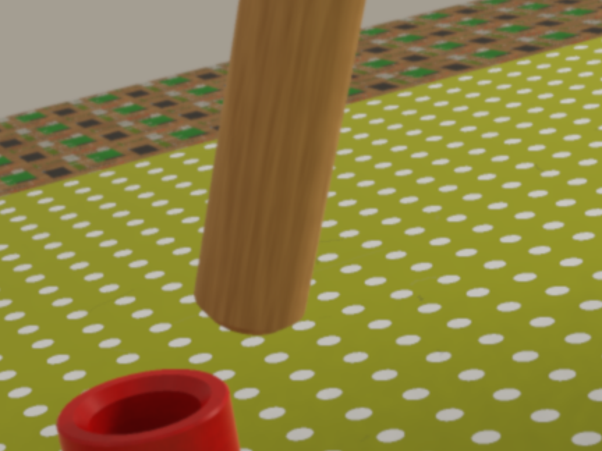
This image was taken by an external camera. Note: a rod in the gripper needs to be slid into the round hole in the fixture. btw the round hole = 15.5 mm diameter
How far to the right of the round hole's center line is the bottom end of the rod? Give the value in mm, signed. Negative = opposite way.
16.1
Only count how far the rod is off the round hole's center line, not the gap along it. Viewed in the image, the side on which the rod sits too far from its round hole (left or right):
Right
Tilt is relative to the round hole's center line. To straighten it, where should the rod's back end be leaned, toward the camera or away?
It should be leaned away from the camera.
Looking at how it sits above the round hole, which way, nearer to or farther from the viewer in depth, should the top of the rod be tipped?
Away from the viewer
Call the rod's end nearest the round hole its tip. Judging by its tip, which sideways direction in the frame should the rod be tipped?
Right
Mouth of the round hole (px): (142, 403)
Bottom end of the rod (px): (247, 312)
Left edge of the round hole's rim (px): (85, 414)
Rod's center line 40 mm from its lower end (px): (296, 34)
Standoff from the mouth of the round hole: 9.5 mm
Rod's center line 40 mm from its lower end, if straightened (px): (195, 19)
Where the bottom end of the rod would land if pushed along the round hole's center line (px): (258, 377)
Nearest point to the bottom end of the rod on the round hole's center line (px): (129, 338)
